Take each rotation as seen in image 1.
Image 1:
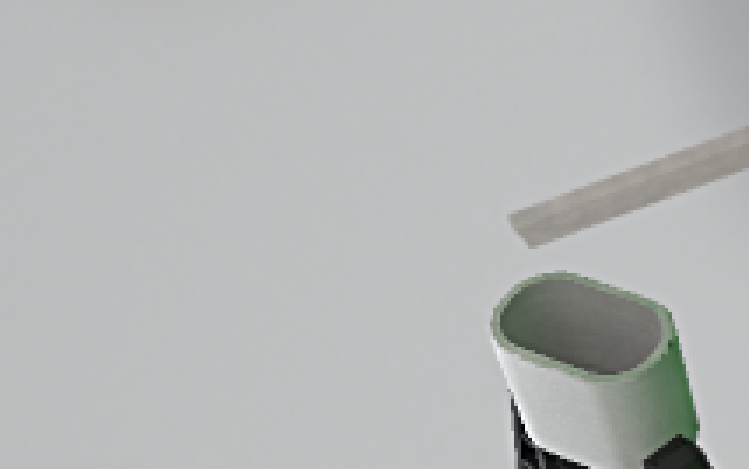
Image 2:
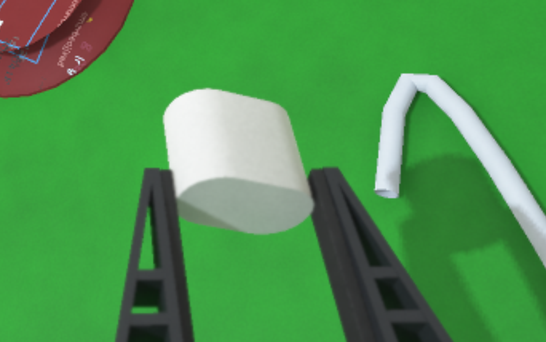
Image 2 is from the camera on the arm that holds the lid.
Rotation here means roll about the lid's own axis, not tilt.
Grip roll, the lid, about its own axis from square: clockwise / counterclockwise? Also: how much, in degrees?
19° counterclockwise
